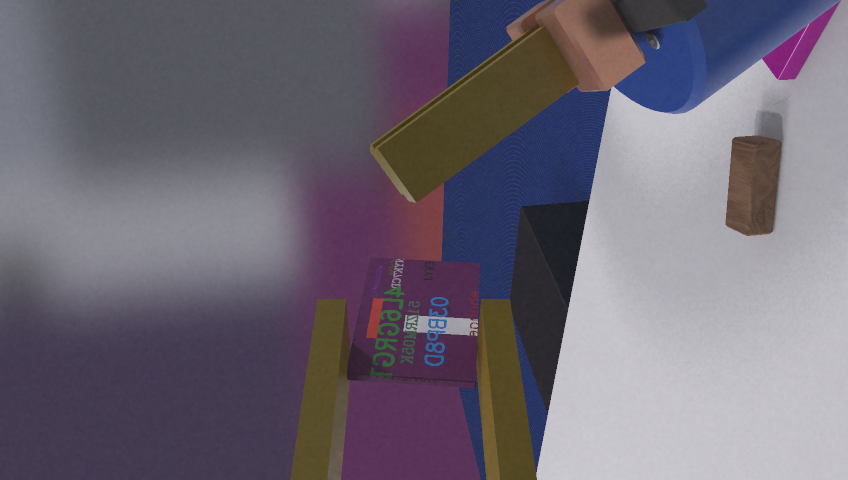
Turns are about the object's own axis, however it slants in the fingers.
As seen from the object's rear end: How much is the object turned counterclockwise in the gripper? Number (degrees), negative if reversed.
1.1
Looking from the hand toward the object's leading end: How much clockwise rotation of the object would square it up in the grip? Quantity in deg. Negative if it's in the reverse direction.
1.1
